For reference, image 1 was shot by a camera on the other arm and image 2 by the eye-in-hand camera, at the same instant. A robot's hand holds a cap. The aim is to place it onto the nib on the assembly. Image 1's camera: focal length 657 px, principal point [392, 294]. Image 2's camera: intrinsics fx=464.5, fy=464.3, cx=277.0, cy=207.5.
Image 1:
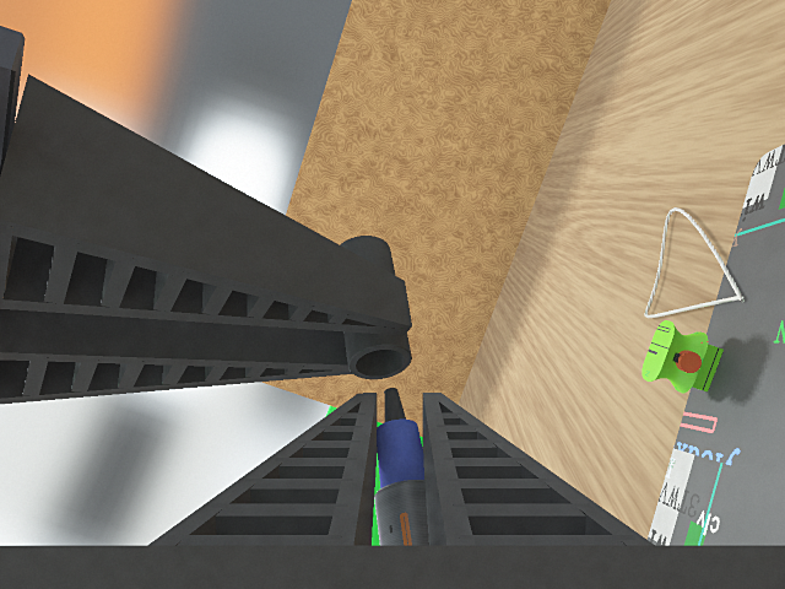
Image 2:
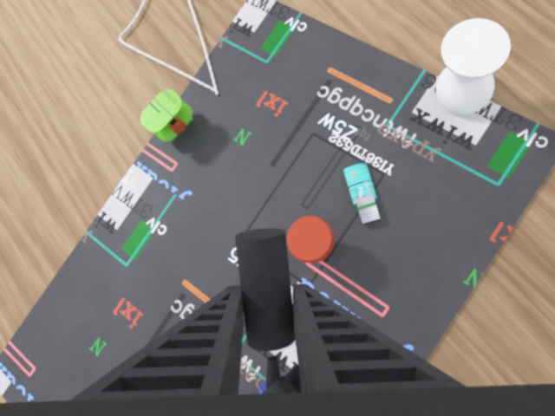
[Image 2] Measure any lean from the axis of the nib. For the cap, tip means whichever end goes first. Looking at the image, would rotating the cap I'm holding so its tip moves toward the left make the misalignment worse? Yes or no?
No
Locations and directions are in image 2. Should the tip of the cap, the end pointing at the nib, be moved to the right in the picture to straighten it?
No
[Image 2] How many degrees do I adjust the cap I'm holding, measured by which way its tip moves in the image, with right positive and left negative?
-2.4°
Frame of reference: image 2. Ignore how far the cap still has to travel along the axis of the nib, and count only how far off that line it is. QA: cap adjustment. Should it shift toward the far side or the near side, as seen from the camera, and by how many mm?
Far side, 2.0 mm
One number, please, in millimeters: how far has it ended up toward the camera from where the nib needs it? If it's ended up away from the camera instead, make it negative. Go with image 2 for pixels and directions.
+2.0 mm
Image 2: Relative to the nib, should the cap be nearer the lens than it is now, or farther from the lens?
Farther
